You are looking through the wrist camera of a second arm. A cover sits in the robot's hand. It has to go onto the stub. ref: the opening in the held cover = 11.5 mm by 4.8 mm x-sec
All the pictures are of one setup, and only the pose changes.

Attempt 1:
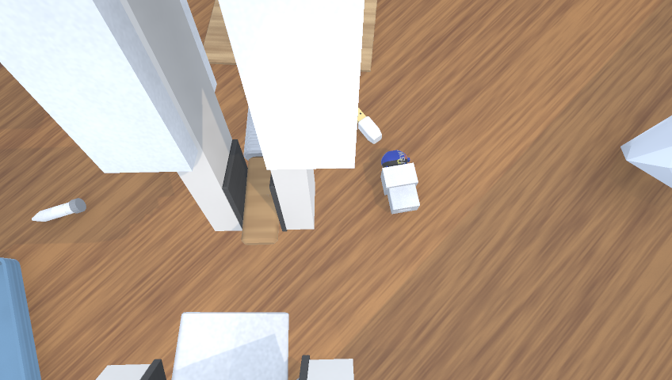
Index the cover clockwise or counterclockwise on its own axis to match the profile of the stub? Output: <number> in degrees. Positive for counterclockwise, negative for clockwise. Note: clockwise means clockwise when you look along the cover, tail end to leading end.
23
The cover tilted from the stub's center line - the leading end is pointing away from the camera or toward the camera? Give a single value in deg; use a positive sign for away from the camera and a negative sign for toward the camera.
3
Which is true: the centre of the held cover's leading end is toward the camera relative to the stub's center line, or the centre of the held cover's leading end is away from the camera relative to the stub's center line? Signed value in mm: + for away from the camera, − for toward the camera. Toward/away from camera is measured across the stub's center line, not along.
-16.1
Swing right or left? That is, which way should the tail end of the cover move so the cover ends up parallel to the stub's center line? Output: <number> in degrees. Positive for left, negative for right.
1

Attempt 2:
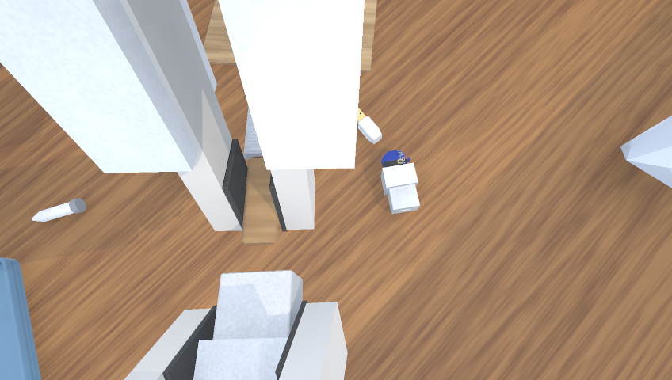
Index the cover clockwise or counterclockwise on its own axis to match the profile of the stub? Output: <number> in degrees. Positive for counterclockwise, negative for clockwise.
-7
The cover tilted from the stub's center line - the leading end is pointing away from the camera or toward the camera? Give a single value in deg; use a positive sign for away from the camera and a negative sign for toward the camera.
1
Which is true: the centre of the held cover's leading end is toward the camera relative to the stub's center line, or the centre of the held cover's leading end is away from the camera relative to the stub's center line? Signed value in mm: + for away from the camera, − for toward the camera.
7.1
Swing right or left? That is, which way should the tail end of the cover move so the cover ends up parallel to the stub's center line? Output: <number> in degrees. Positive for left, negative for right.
-1

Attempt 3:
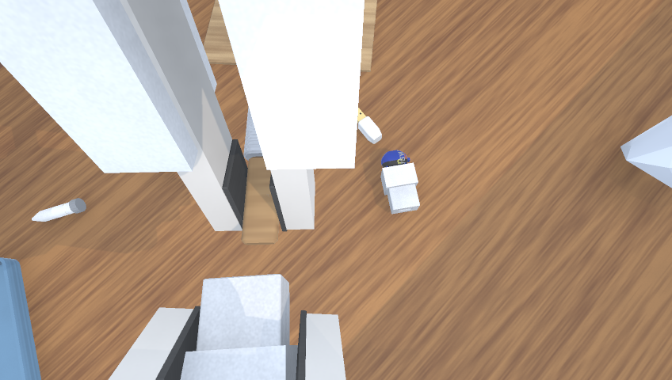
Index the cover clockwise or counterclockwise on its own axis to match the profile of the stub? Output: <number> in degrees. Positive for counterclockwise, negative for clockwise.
-1
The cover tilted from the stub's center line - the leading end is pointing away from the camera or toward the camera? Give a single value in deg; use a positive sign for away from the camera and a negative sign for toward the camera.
1
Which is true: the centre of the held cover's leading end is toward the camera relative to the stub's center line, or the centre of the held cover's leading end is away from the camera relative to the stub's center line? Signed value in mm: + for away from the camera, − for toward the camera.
3.1
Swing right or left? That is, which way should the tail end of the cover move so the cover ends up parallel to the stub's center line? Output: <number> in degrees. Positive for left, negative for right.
2

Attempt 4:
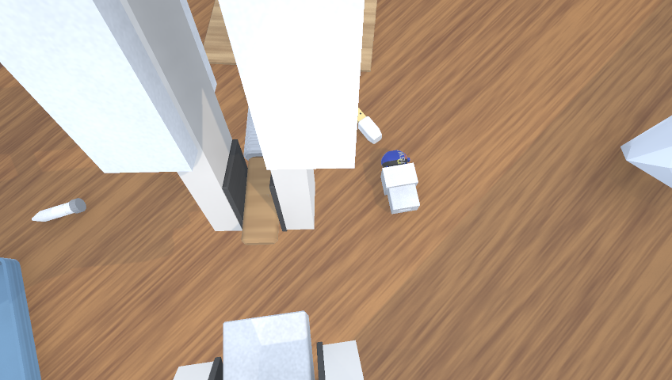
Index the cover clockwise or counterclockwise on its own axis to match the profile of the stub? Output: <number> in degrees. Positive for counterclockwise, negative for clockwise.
2
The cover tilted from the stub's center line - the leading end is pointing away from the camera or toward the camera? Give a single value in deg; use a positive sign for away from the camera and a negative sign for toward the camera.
1
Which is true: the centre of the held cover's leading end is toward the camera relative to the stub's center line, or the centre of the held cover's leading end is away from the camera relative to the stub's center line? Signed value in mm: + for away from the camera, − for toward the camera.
2.4
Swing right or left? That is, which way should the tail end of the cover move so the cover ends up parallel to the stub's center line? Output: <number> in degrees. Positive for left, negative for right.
6

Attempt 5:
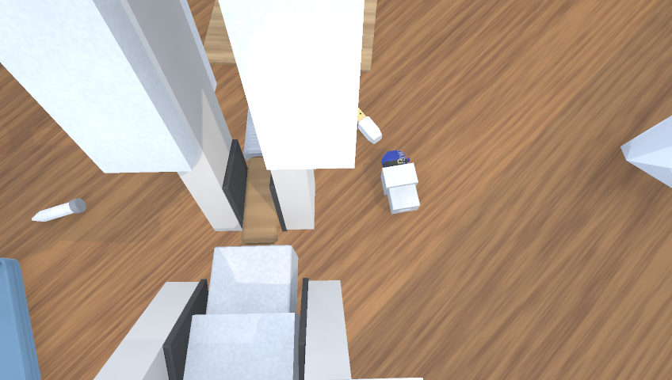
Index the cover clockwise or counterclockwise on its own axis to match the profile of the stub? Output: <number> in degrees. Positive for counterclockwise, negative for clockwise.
0
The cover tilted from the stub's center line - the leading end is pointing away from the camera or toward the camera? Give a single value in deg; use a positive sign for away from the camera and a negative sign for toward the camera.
0
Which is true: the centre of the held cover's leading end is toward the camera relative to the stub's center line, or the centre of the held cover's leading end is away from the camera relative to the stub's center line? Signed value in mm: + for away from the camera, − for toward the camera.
-0.1
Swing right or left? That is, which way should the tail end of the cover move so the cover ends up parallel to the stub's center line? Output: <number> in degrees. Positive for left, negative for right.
0

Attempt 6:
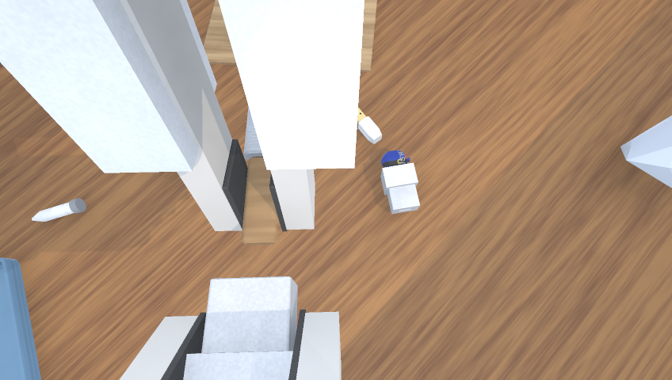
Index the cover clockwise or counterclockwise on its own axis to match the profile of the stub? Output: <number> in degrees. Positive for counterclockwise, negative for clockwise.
0
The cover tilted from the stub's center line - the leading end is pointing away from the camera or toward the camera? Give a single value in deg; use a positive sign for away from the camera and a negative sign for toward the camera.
0
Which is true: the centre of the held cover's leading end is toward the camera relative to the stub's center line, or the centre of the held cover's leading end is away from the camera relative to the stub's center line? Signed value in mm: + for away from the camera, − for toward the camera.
0.0
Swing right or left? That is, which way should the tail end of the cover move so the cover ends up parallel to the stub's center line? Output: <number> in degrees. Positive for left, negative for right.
0
